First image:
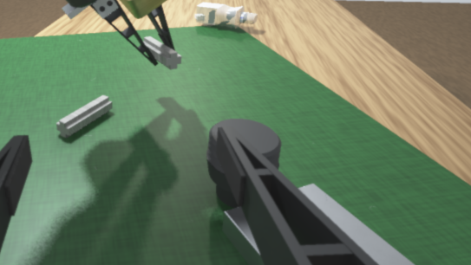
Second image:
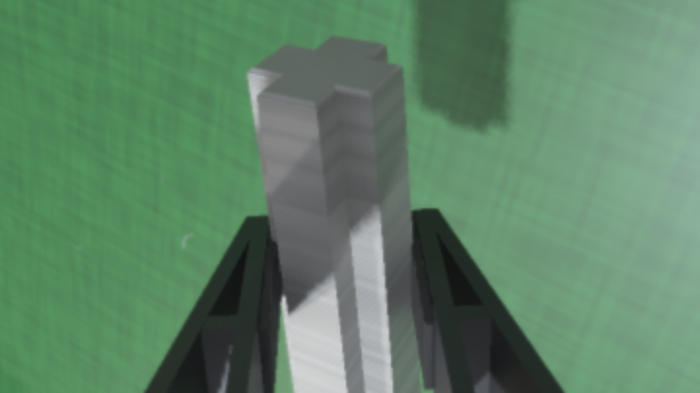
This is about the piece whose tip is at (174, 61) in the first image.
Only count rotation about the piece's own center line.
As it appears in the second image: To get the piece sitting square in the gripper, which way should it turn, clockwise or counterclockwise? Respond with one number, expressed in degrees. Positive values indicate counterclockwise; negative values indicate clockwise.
31

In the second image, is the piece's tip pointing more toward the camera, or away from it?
toward

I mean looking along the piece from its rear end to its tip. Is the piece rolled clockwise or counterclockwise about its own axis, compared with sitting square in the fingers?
counterclockwise

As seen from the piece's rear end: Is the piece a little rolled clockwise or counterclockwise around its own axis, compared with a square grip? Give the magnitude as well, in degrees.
counterclockwise, 31°
